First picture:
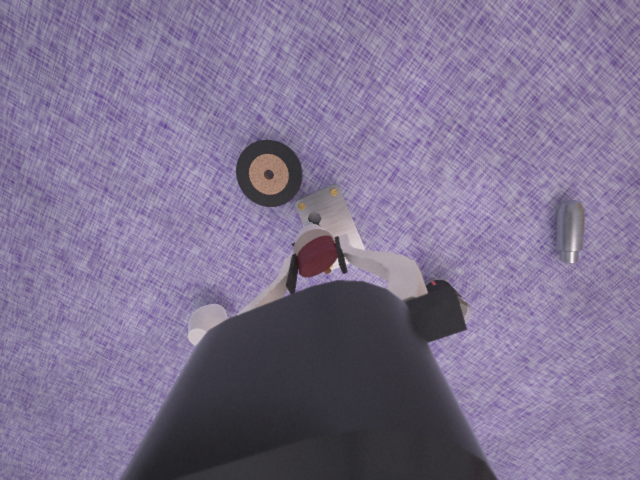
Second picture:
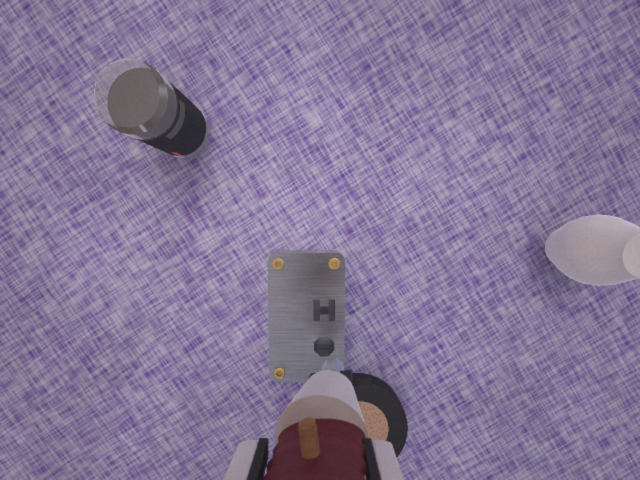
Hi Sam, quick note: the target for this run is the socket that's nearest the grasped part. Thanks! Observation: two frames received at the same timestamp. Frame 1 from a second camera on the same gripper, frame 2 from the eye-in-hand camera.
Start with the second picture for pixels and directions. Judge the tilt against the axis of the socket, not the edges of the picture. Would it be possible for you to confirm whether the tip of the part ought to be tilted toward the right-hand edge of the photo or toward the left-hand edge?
It ought to be tilted toward the left-hand edge.
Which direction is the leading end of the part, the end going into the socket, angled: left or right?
right
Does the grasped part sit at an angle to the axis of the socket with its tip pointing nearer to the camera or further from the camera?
further
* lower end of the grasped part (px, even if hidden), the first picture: (308, 227)
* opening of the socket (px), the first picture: (314, 218)
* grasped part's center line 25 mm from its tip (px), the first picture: (311, 238)
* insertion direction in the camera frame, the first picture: [0.01, -0.32, 0.95]
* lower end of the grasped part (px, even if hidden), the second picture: (333, 368)
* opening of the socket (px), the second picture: (324, 346)
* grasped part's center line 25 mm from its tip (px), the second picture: (327, 401)
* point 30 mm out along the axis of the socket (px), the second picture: (324, 380)
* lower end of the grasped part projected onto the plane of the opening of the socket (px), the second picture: (331, 346)
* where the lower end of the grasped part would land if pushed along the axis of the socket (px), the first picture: (310, 220)
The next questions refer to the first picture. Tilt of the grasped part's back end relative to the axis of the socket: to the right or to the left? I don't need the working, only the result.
right
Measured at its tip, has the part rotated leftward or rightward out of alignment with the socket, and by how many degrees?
Leftward, 9°
